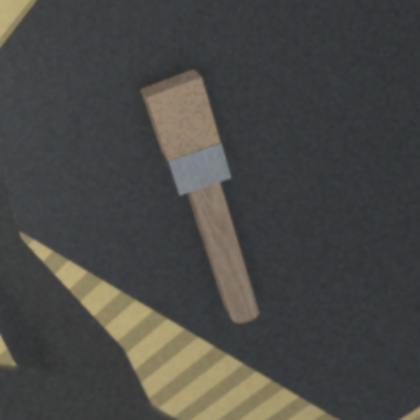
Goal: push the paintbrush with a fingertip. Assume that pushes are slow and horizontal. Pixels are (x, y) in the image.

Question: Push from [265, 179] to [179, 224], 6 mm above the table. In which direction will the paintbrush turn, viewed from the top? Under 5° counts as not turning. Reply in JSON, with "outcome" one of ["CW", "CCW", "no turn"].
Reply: {"outcome": "CW"}
